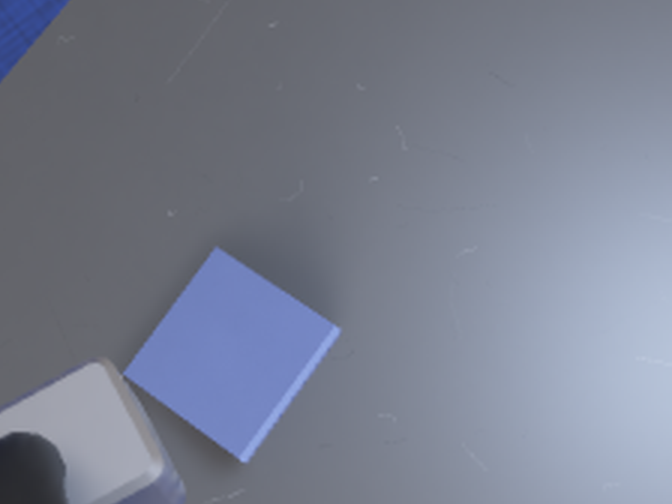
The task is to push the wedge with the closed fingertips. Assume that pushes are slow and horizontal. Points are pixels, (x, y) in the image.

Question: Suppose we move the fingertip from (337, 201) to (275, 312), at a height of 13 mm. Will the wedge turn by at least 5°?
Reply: No.
